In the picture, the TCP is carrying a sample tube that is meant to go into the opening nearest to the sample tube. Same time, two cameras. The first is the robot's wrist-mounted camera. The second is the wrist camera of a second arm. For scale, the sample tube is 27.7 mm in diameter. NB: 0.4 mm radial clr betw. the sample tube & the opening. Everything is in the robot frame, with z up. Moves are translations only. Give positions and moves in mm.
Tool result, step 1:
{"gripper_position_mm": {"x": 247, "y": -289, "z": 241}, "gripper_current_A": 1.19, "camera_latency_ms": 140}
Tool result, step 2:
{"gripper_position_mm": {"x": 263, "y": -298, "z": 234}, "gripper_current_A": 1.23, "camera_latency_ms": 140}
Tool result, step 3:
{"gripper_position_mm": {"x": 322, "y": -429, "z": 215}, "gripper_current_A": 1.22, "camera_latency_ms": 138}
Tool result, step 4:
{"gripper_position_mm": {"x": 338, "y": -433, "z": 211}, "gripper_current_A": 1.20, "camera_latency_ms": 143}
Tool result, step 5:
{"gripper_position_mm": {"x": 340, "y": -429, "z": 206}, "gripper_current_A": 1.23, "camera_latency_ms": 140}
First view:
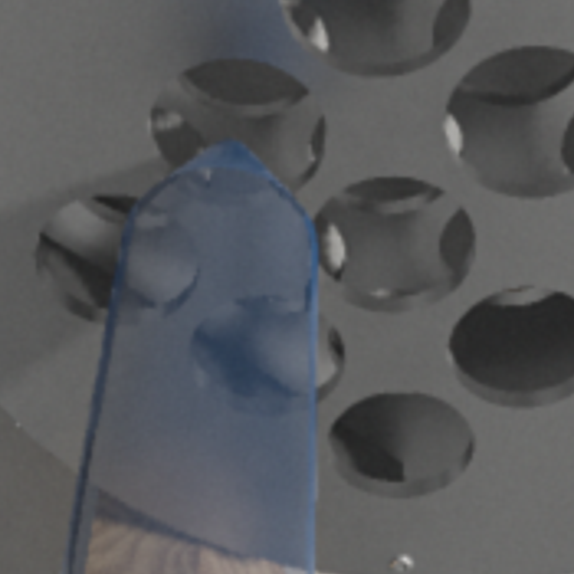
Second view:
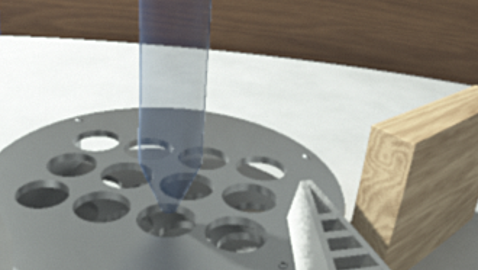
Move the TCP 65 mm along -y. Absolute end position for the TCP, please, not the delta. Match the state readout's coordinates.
{"x": 340, "y": -494, "z": 206}

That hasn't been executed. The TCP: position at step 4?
{"x": 338, "y": -433, "z": 211}

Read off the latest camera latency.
140 ms
